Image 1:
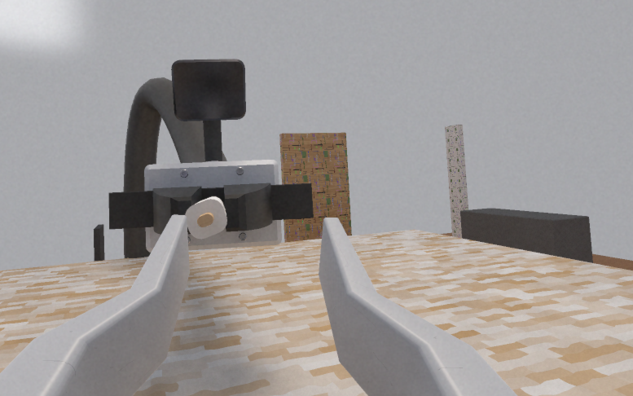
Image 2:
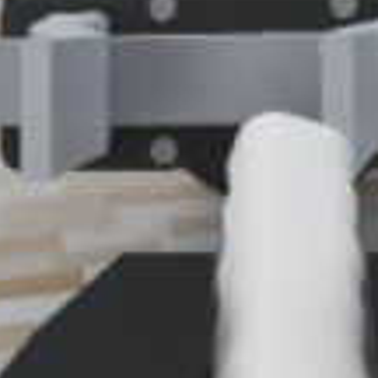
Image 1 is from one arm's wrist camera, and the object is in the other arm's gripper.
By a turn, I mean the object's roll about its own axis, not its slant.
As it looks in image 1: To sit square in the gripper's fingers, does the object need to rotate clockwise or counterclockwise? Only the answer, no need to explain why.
clockwise
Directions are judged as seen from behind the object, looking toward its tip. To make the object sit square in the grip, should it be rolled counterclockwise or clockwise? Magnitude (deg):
19 deg counterclockwise
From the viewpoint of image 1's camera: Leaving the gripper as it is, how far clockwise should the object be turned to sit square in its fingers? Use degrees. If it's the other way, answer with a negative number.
19
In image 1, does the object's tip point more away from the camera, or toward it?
toward
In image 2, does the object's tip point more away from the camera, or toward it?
away
